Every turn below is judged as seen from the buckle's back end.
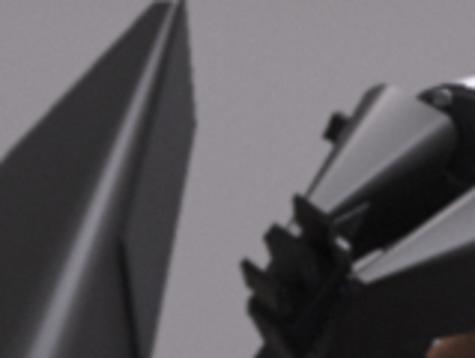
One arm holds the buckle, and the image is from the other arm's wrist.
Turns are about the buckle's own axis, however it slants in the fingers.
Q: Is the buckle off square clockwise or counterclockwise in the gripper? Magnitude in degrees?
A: counterclockwise, 4°
